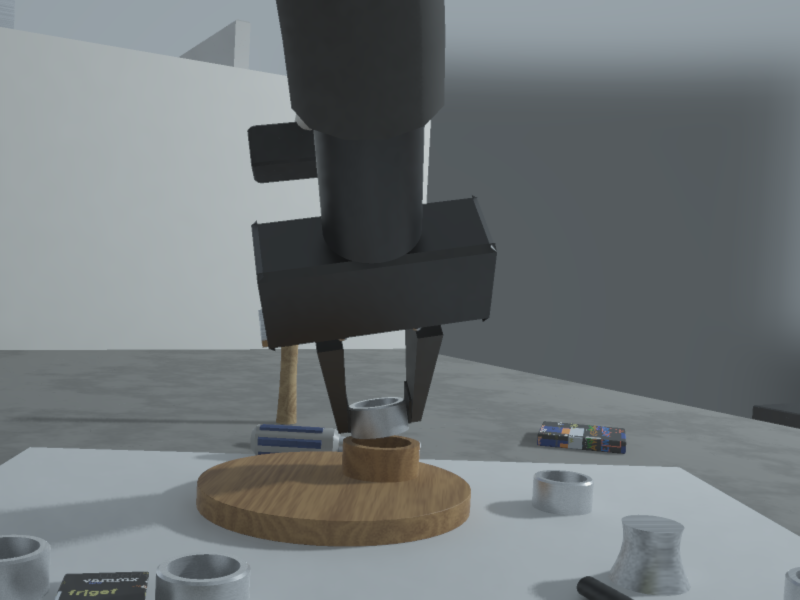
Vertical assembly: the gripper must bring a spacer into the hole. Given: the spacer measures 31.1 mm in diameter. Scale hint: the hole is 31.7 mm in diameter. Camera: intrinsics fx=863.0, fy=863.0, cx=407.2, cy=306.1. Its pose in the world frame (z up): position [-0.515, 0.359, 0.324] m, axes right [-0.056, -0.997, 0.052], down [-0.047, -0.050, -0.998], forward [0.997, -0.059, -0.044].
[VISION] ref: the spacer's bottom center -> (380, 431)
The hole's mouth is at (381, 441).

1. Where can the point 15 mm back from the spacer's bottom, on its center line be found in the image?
(376, 404)
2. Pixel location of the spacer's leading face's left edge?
(351, 435)
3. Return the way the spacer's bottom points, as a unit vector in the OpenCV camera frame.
[0.13, 0.99, 0.06]
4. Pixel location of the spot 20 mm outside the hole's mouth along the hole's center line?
(383, 403)
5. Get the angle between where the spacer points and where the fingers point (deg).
45°
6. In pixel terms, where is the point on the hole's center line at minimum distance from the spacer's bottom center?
(381, 434)
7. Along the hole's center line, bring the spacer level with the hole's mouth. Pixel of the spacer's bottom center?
(379, 438)
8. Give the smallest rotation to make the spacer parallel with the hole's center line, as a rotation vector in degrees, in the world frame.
[10, 0, 0]
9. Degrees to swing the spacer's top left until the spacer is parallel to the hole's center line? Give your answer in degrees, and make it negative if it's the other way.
-10
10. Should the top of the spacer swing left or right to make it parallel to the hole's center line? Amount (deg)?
Right, 10°
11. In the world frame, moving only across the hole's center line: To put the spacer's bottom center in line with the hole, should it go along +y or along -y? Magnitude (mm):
-y, 1 mm
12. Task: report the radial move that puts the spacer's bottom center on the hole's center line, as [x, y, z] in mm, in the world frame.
[-8.2, -0.7, 0.0]
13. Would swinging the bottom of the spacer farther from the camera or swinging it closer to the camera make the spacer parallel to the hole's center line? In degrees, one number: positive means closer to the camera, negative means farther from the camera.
1
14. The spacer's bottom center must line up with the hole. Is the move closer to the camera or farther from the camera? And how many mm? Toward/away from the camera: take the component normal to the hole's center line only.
Hard to tell from this view: somewhere between 16 mm closer and 4 mm closer. I'd look again from closer, or from another side.
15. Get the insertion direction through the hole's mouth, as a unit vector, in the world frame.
[0.00, 0.00, -1.00]
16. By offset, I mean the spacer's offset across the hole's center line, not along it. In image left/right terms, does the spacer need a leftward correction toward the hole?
No
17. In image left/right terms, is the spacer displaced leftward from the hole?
Yes
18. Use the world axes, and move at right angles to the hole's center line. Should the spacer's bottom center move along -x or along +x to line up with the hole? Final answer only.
-x
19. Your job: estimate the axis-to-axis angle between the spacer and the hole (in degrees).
10°
